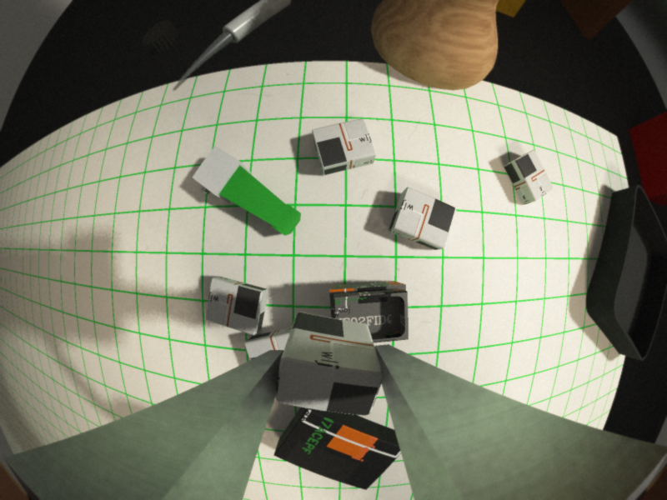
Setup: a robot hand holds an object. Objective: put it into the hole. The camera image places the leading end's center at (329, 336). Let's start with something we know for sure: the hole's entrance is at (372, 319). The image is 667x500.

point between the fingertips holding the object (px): (329, 355)
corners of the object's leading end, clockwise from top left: (298, 312), (367, 324), (358, 358), (292, 346)
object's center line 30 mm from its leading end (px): (328, 390)
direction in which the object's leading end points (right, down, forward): [-0.02, -0.14, 0.99]
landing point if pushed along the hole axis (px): (330, 322)
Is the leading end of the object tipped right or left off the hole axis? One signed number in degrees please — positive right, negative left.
-1.1
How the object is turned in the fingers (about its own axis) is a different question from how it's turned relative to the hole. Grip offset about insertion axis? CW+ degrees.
+14.9°
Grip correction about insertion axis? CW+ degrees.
-14.9°
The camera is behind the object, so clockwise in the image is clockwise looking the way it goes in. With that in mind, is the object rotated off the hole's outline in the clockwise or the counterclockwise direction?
It's rotated off in the clockwise direction.
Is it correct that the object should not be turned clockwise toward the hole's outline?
Yes
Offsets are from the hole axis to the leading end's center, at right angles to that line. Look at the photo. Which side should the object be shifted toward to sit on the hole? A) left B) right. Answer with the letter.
B
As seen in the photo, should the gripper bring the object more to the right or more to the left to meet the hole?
It should bring it more to the right.
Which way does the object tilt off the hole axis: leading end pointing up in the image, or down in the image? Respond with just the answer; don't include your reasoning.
up
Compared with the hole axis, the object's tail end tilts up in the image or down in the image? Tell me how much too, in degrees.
down, 10.3°
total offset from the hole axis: 0.0180 m
